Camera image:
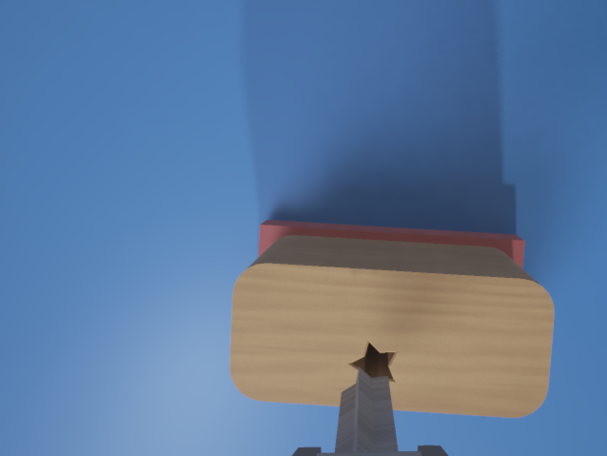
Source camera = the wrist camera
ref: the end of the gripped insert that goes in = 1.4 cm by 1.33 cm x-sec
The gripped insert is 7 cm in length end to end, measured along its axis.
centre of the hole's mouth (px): [375, 365]
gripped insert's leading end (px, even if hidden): [367, 391]
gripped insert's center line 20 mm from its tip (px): [367, 425]
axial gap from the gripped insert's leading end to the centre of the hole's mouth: 17.1 mm
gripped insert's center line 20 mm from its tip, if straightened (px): [365, 434]
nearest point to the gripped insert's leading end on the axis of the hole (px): [374, 393]
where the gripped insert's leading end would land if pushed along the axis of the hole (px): [368, 363]

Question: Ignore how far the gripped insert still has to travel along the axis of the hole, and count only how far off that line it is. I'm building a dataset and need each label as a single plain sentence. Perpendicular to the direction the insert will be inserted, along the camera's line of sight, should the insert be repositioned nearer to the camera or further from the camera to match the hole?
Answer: It should be repositioned further from the camera.

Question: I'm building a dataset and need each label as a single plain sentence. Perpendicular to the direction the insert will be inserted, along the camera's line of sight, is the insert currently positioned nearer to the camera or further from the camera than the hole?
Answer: It is positioned nearer to the camera.

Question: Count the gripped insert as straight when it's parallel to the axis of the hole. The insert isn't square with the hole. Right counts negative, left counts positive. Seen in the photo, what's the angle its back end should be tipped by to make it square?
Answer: 2°

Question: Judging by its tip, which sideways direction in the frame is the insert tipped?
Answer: Left

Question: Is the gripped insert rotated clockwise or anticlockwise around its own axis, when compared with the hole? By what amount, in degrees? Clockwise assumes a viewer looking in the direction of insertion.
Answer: 4 degrees anticlockwise

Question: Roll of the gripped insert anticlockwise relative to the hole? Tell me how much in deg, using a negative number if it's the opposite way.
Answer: 4

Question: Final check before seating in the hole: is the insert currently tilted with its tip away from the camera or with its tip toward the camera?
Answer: It is tilted with its tip 7° away from the camera.

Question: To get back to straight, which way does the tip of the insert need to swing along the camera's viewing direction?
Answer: Toward the camera
